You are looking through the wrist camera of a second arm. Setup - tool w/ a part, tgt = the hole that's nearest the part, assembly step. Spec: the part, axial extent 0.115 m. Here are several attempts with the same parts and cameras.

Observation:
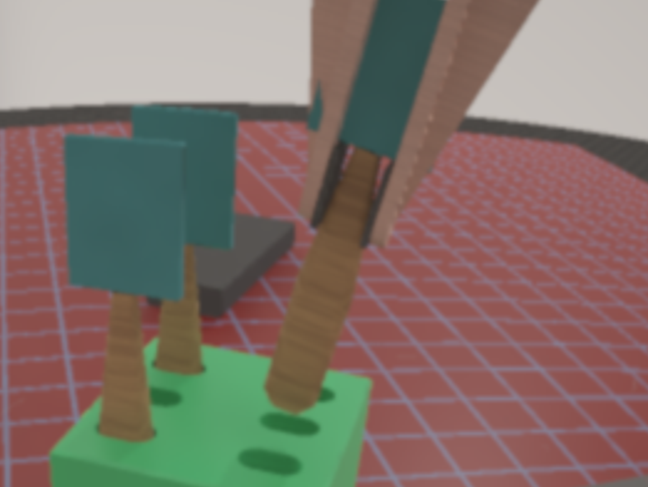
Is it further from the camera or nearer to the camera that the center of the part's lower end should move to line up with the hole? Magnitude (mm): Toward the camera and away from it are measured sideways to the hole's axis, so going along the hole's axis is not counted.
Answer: Further, 4 mm
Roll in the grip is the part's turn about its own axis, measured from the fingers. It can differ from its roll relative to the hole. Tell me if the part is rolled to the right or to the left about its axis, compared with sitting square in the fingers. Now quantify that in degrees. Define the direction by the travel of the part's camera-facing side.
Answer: Right, 3 degrees
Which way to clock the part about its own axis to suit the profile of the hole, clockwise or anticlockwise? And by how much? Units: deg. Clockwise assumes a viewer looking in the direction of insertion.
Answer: Clockwise, 1 degree
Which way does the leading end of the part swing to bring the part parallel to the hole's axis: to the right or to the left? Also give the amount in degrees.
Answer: Right, 10 degrees
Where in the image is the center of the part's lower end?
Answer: (285, 406)

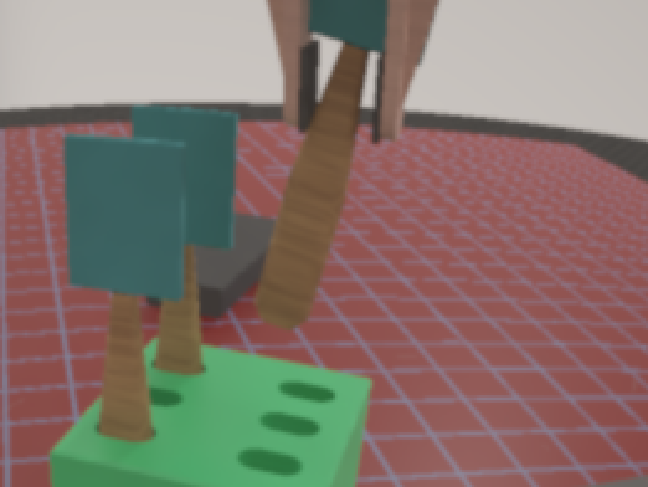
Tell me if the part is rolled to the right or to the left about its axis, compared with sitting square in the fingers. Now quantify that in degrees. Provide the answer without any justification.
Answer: 0 degrees
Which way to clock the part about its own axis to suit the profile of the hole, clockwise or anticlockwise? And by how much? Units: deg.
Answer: 0 degrees
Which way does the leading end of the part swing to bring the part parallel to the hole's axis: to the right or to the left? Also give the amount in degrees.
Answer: Right, 10 degrees
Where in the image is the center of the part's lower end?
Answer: (277, 322)

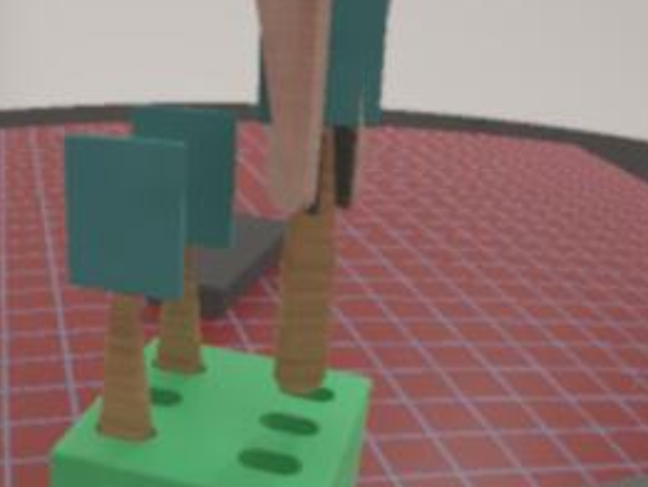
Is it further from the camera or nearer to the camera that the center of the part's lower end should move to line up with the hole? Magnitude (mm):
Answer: Nearer, 5 mm
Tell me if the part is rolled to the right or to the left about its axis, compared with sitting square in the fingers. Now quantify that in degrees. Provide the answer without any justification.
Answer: Left, 30 degrees
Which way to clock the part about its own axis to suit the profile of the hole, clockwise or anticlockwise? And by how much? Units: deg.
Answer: Clockwise, 28 degrees
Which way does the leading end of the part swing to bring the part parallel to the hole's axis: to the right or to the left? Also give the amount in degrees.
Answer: Left, 1 degree
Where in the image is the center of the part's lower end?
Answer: (298, 389)

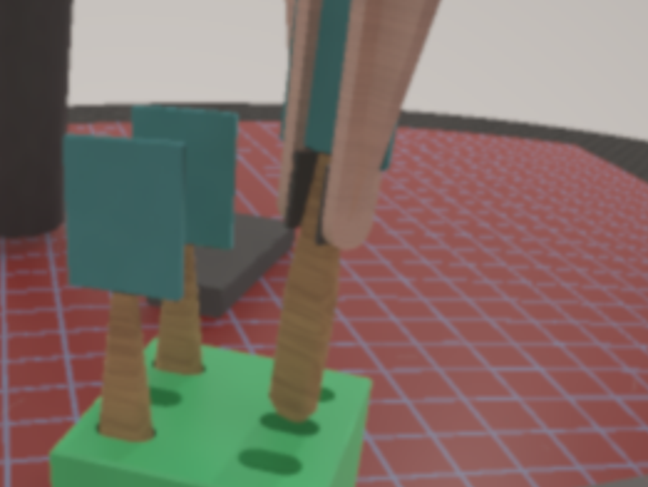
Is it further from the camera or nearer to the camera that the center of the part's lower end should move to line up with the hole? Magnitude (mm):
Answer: Nearer, 4 mm
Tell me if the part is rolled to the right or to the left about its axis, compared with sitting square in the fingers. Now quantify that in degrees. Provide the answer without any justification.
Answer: Right, 18 degrees
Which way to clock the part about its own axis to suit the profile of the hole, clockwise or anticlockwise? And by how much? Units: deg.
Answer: Anticlockwise, 19 degrees
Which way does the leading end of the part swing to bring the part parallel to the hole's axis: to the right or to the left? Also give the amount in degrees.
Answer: Right, 3 degrees
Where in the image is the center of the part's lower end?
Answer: (290, 414)
